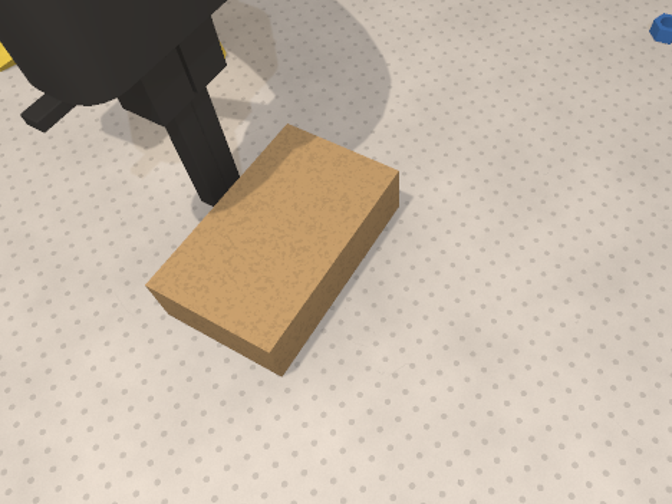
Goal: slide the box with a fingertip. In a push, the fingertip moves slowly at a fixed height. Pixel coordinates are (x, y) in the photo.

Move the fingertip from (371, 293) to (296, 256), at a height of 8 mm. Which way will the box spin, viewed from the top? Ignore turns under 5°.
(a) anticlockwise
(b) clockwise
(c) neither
c
